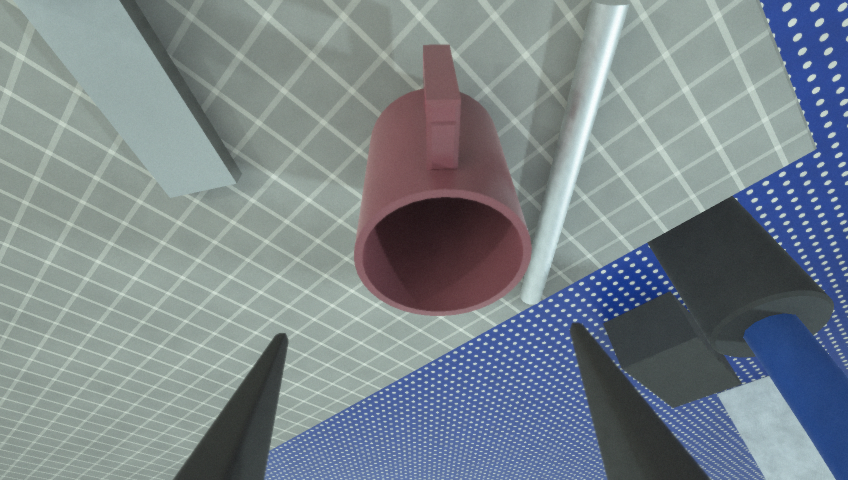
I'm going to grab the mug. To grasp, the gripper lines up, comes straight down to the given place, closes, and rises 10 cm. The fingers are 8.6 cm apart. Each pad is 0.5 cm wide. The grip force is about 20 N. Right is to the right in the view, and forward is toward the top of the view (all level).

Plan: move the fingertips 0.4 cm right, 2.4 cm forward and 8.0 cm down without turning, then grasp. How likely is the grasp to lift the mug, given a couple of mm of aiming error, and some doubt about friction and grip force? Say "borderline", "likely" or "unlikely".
likely

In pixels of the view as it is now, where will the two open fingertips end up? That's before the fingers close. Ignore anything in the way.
(326, 135) and (538, 127)

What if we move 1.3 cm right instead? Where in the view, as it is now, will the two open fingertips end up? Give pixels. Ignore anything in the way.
(331, 335) and (614, 325)

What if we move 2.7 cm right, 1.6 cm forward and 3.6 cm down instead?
(380, 220) and (631, 210)

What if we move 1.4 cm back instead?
(296, 361) and (560, 352)

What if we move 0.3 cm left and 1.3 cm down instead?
(286, 304) and (550, 294)

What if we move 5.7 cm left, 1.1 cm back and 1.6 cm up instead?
(85, 410) and (381, 400)

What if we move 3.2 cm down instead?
(306, 261) and (545, 253)

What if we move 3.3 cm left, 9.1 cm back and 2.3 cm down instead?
(270, 406) and (446, 400)

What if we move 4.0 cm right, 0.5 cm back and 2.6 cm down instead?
(418, 281) and (657, 272)
